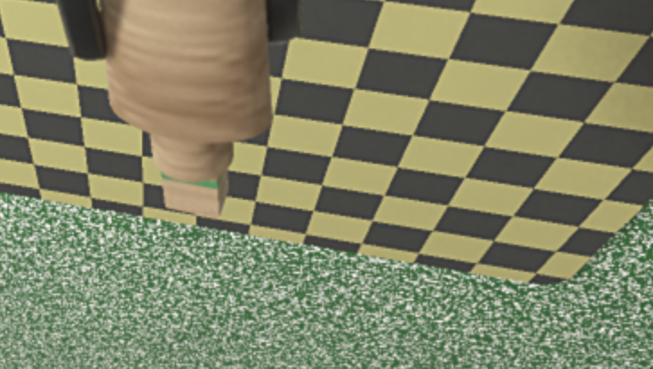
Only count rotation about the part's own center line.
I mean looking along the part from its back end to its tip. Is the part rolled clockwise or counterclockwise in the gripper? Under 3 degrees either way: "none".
Clockwise

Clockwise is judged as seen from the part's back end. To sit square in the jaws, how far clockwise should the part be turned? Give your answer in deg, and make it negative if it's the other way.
-20

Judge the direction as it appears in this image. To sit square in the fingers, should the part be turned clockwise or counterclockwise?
Counterclockwise
